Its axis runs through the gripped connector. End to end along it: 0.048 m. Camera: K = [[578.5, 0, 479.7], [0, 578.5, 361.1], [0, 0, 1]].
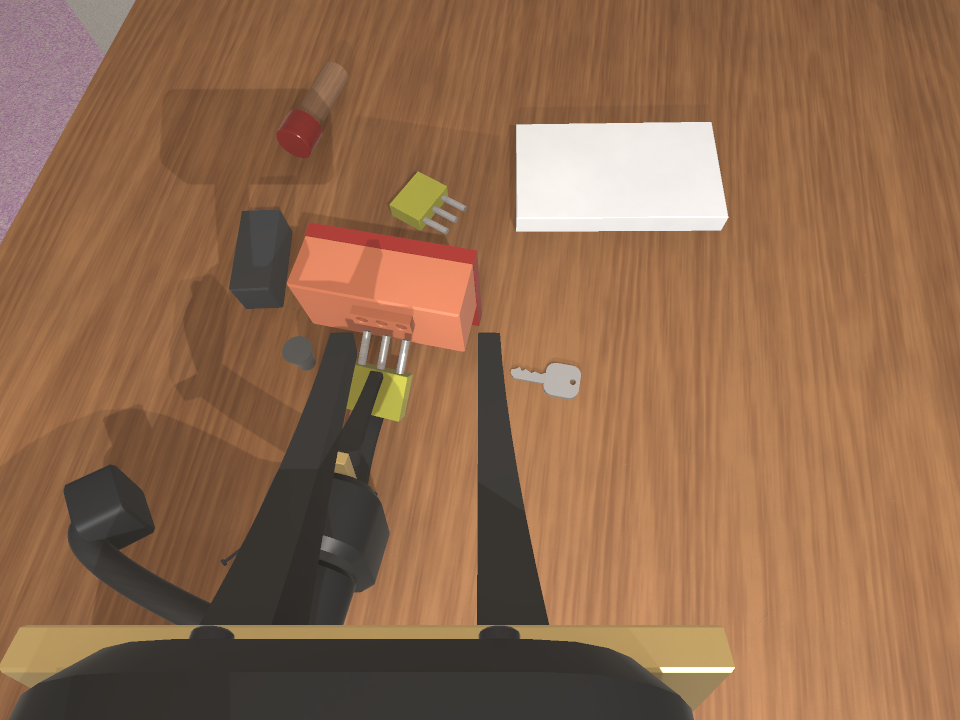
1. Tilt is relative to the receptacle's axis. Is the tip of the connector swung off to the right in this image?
No.

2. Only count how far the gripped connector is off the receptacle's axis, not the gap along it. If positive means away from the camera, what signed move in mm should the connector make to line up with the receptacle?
-6 mm

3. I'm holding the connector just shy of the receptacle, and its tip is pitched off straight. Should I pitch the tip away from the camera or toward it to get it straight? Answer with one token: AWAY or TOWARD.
AWAY

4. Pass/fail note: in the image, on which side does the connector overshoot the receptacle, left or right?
Right

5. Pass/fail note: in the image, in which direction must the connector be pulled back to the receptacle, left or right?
Left
